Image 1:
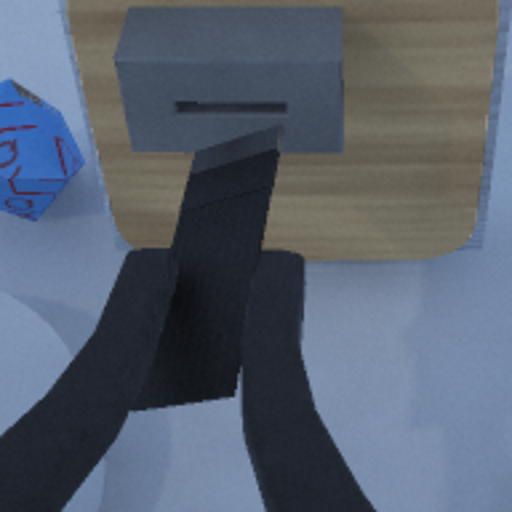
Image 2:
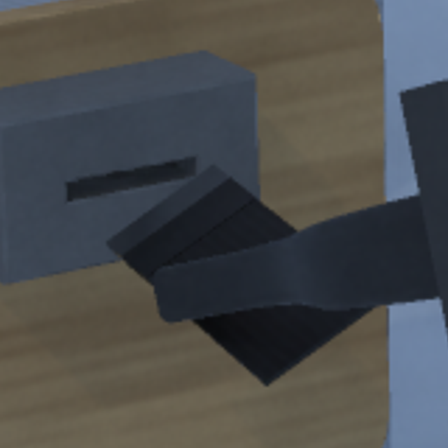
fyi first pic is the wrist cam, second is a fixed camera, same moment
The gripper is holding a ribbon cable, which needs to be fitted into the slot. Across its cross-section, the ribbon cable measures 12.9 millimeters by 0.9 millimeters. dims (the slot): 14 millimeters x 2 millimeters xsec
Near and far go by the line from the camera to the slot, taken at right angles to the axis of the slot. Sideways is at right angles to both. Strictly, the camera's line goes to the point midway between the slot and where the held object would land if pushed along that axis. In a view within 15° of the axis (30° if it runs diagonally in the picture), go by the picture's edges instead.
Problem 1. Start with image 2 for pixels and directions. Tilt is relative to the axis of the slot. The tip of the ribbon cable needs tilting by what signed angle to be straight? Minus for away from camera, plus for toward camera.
+2°
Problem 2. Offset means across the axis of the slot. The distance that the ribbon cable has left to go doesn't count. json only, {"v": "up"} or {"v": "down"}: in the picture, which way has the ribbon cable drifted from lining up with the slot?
{"v": "down"}
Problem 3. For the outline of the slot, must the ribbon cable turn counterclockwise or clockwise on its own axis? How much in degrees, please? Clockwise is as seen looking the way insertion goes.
clockwise, 28 degrees
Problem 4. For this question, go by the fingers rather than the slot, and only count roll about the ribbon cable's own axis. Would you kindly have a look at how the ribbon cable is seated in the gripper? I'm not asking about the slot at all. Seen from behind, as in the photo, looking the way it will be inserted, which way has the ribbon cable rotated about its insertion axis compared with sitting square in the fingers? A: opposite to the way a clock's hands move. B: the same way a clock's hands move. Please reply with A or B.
A
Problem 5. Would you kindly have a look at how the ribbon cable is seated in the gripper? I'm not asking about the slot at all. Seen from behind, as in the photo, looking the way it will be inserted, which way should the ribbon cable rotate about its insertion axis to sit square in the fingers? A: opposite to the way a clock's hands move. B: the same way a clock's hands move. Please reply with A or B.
B
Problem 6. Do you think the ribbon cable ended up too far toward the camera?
No
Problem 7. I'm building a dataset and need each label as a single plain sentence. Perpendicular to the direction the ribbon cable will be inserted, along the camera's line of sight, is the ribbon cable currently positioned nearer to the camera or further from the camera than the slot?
It is positioned further from the camera.
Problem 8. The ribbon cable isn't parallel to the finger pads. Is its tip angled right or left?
right
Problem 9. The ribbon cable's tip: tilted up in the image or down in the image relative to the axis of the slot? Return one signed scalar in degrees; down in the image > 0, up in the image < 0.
-6
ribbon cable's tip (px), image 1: [238, 140]
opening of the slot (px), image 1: [231, 109]
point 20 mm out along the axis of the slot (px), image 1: [215, 228]
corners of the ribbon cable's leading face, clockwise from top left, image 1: [195, 151], [280, 123], [284, 128], [198, 156]
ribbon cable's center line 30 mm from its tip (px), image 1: [193, 346]
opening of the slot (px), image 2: [133, 179]
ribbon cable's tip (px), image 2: [161, 206]
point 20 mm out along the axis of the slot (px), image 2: [233, 233]
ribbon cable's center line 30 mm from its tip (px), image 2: [291, 314]
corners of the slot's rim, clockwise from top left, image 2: [67, 183], [196, 157], [197, 176], [68, 202]
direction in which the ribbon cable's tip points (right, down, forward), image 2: [-0.35, -0.41, 0.84]
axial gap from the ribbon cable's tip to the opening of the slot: 3.6 mm
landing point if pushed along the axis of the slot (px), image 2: [143, 197]
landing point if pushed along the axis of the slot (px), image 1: [241, 120]
